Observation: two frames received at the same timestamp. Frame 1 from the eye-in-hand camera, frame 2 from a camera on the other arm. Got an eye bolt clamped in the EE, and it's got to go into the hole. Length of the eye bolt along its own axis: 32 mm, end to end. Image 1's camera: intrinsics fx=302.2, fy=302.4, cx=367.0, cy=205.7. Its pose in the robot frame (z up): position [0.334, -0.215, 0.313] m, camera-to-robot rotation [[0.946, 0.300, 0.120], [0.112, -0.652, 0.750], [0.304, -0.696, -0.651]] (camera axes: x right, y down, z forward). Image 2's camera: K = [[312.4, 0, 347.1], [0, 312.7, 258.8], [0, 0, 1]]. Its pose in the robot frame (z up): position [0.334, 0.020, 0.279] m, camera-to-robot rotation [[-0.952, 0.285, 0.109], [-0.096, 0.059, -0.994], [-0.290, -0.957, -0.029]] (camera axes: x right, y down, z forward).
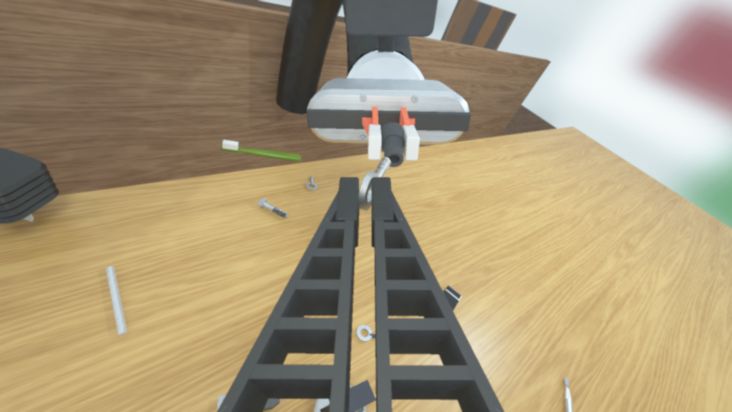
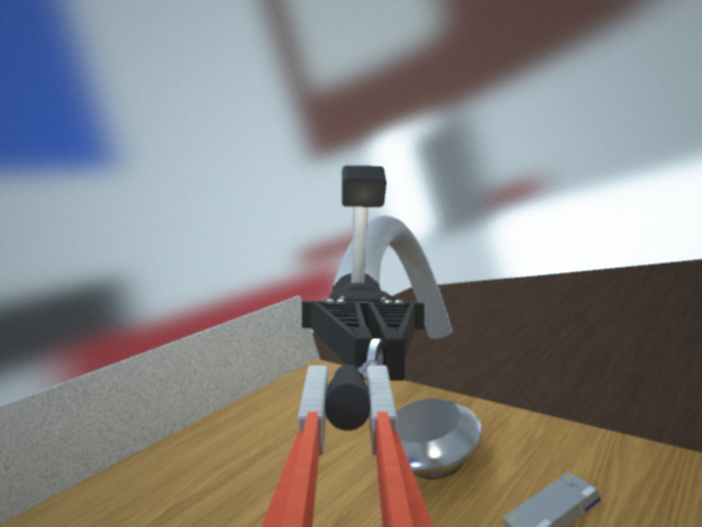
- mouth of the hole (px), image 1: (393, 159)
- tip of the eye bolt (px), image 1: (386, 161)
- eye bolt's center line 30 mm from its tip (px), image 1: (362, 201)
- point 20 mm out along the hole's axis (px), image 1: (395, 188)
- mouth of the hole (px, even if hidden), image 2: (347, 378)
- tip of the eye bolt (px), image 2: (358, 377)
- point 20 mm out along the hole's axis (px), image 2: (347, 362)
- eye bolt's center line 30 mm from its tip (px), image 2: (380, 356)
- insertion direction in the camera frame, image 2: [0.00, -0.05, -1.00]
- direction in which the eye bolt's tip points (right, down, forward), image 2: [-0.36, -0.03, -0.93]
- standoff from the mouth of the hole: 1.0 mm
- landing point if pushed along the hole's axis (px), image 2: (358, 378)
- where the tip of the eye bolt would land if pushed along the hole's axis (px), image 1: (386, 159)

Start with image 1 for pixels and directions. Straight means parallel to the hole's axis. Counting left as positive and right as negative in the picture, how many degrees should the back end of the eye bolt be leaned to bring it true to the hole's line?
-21°

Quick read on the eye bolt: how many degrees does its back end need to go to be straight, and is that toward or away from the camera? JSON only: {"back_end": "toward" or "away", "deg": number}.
{"back_end": "away", "deg": 3}

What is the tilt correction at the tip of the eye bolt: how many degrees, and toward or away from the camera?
3° toward the camera

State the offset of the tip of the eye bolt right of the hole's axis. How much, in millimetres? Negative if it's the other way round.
-3.8

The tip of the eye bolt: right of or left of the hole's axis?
left
